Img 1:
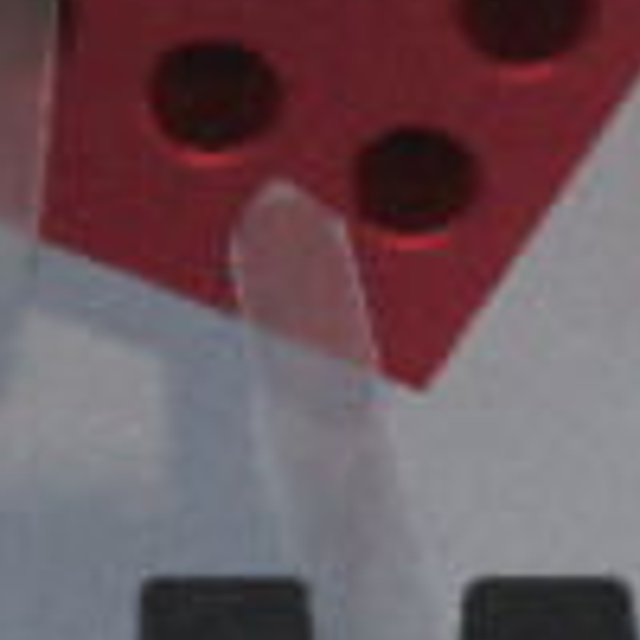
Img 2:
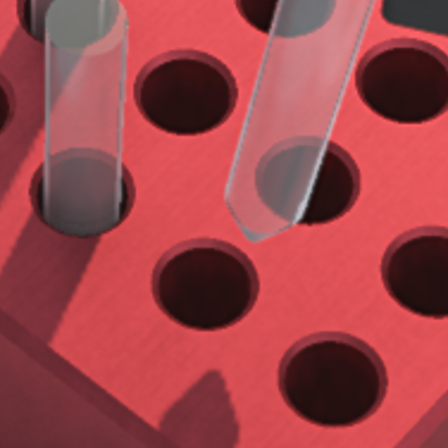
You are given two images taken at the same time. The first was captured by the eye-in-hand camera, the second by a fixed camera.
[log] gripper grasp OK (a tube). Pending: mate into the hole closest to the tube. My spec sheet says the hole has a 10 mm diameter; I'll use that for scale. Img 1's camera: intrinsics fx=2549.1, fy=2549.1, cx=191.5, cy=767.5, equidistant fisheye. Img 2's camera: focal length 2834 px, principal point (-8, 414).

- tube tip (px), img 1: (276, 190)
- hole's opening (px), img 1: (212, 102)
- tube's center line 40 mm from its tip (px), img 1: (354, 556)
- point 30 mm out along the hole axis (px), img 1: (215, 333)
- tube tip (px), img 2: (254, 233)
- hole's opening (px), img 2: (205, 283)
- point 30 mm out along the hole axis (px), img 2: (221, 127)
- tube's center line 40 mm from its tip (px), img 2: (322, 13)
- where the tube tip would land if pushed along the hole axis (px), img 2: (246, 294)
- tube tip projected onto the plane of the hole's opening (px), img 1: (272, 103)
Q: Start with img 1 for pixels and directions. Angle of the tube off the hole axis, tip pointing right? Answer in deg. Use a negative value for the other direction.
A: -5
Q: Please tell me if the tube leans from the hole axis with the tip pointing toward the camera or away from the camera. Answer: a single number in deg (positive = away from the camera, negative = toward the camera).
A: -1
